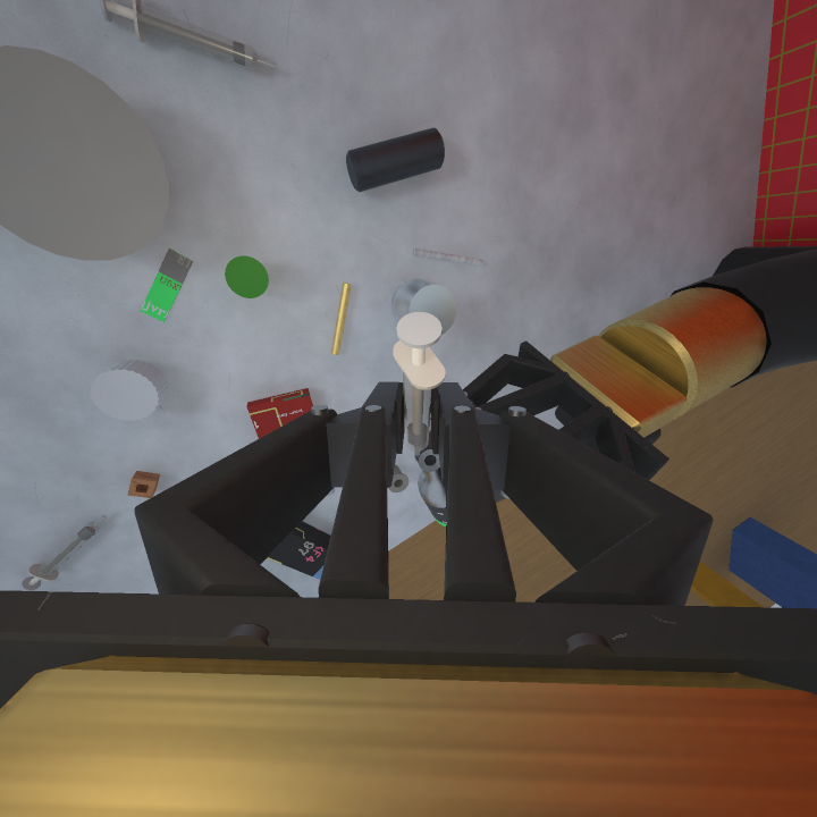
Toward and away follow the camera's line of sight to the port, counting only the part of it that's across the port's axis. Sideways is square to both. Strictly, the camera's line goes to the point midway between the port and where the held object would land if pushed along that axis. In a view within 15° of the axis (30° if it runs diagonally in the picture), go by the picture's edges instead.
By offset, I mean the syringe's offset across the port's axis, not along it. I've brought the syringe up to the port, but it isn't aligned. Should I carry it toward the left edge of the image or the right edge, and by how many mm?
The right edge, 5 mm

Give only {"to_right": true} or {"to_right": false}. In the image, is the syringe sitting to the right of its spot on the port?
{"to_right": false}

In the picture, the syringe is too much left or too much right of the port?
Too much left

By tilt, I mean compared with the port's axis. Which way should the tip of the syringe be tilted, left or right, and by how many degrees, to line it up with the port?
Right, 10.9 degrees

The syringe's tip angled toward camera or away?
away

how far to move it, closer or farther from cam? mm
closer, 5 mm

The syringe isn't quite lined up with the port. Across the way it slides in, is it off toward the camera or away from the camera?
away

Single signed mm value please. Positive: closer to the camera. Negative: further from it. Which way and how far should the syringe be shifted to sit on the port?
5
